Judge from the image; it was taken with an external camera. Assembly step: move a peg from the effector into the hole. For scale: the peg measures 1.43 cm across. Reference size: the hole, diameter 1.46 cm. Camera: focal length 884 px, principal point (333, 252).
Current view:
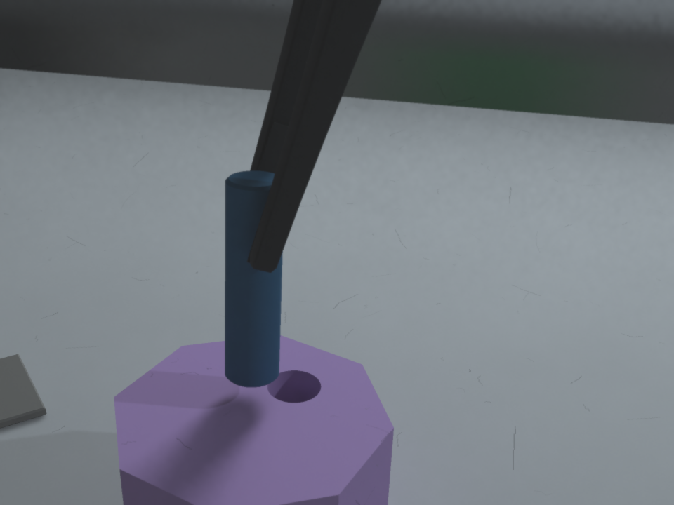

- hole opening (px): (294, 386)
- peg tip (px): (251, 375)
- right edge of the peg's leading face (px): (275, 375)
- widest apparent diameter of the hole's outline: 54 px
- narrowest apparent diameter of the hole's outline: 32 px
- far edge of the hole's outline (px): (293, 370)
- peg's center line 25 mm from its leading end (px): (253, 288)
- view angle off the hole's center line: 53°
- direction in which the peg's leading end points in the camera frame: [-0.05, 0.93, 0.38]
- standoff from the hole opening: 6.2 mm
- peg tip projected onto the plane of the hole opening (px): (252, 394)

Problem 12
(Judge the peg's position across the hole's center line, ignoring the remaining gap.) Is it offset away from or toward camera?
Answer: Toward

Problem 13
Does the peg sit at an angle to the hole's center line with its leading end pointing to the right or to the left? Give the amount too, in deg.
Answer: 1° left

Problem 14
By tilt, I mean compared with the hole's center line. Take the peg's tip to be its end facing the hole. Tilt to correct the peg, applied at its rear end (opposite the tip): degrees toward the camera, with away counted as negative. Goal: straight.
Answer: 6°

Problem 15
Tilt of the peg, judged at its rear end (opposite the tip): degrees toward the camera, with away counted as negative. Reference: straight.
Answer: -6°
